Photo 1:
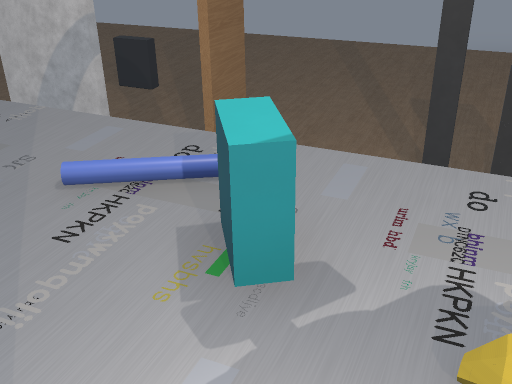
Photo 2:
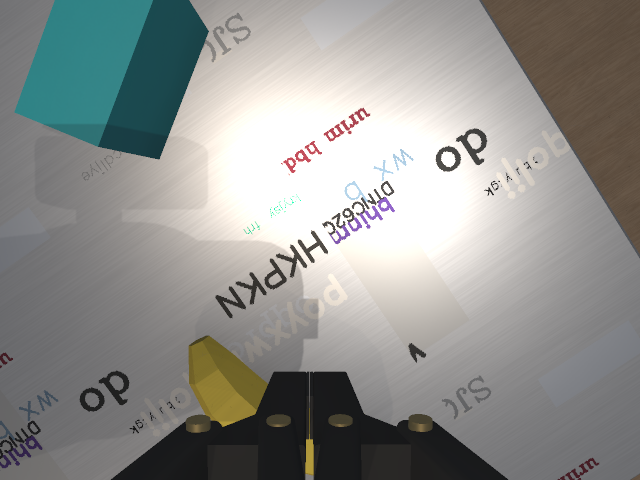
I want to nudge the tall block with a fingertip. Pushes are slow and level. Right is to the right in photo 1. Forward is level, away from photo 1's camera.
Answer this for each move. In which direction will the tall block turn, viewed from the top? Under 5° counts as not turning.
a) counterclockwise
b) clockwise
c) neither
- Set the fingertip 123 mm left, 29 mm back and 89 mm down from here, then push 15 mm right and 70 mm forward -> a
